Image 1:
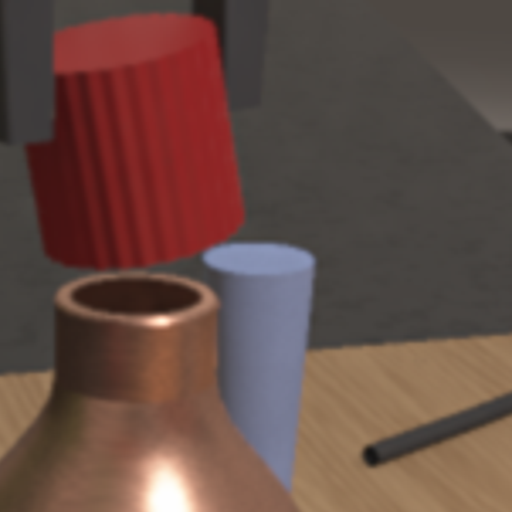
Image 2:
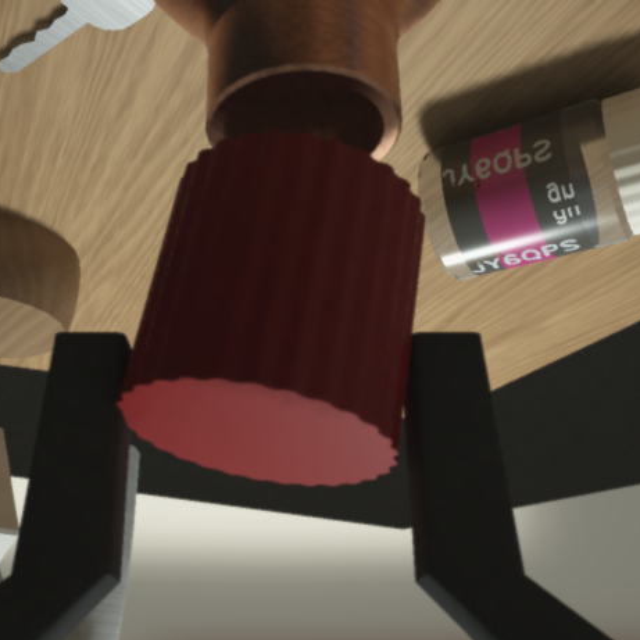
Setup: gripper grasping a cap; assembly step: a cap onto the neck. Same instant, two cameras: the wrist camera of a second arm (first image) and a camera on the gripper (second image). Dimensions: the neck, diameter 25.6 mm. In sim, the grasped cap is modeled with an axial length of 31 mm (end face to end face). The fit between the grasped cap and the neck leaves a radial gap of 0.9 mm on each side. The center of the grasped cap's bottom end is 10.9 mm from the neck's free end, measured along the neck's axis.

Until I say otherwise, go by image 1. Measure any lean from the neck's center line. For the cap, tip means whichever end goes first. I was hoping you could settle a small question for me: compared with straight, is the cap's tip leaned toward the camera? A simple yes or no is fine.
No
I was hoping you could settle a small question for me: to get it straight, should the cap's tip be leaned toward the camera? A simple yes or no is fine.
Yes
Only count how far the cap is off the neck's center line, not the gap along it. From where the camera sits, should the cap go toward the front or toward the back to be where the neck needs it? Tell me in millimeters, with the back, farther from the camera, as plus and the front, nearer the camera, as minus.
+1.9 mm
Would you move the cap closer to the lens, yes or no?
No
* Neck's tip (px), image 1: (136, 295)
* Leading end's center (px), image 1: (143, 232)
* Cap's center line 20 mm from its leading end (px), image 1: (122, 109)
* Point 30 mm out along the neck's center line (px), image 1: (140, 108)
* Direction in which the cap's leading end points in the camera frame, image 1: [0.15, 0.96, 0.24]
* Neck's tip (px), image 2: (303, 133)
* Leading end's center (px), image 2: (300, 214)
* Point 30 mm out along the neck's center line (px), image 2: (307, 347)
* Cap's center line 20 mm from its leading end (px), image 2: (272, 353)
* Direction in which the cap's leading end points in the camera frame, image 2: [0.18, -0.88, 0.44]
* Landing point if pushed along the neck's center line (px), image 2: (299, 142)
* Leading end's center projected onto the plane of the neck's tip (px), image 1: (142, 299)
